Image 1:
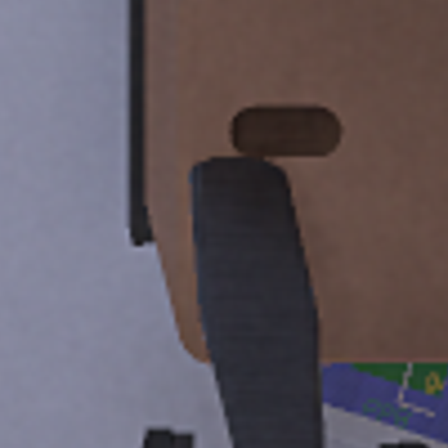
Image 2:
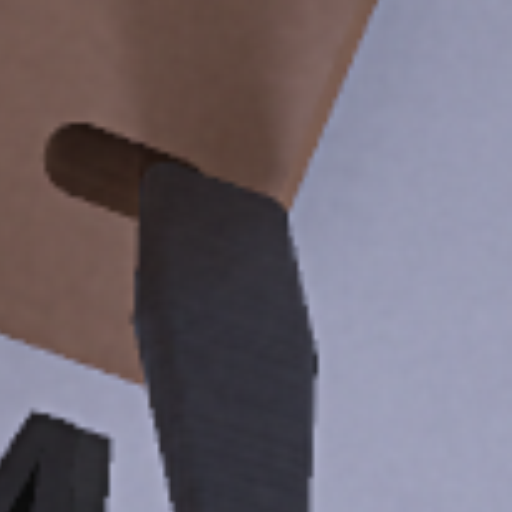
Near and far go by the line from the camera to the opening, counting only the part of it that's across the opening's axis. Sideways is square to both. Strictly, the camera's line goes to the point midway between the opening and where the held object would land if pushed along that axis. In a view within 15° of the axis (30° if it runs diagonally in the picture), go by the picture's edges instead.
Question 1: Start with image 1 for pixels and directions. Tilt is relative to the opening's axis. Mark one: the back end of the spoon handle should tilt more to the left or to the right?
right
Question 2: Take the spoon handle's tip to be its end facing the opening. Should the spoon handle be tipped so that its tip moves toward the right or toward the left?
Its tip should move toward the left.
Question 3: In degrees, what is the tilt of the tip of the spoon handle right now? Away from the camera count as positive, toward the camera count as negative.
-2°
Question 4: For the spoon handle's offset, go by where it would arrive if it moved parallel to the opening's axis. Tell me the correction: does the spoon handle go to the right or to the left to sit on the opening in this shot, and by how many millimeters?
To the right, 10.1 millimeters
